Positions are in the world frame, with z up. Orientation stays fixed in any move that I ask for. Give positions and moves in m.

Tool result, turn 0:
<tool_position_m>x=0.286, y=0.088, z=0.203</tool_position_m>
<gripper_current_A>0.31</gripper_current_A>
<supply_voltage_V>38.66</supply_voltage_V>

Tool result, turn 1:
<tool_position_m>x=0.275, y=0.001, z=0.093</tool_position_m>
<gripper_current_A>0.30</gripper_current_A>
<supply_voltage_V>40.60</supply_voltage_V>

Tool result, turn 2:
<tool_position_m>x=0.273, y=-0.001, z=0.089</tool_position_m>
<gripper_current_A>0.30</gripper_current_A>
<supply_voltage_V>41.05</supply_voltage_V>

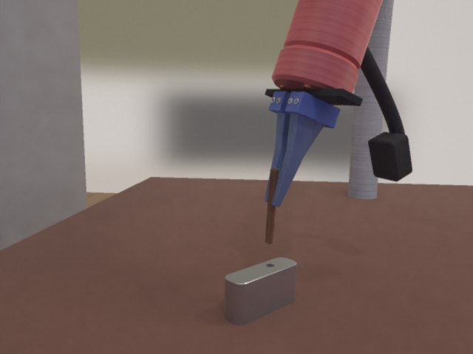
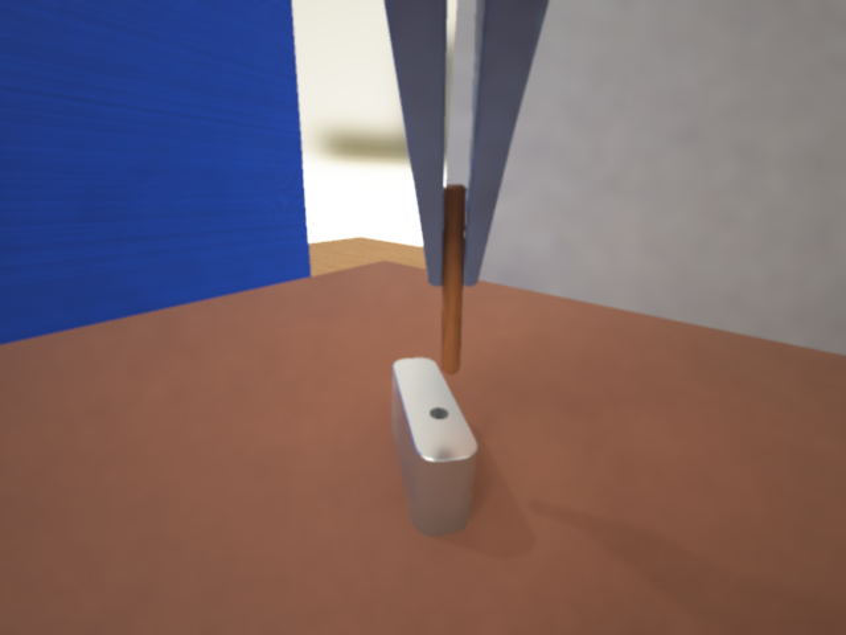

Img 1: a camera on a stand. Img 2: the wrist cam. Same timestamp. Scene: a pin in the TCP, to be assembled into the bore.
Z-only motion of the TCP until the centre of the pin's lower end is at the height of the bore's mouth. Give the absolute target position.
x=0.273, y=-0.001, z=0.070
